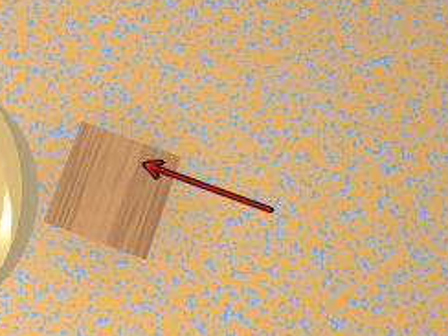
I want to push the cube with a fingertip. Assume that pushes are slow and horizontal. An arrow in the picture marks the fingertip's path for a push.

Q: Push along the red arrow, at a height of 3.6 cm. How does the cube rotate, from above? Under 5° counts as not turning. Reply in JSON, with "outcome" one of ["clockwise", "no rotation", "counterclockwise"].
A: {"outcome": "counterclockwise"}

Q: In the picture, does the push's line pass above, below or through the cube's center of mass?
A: Above it

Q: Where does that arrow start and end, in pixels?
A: From (271, 210) to (145, 164)
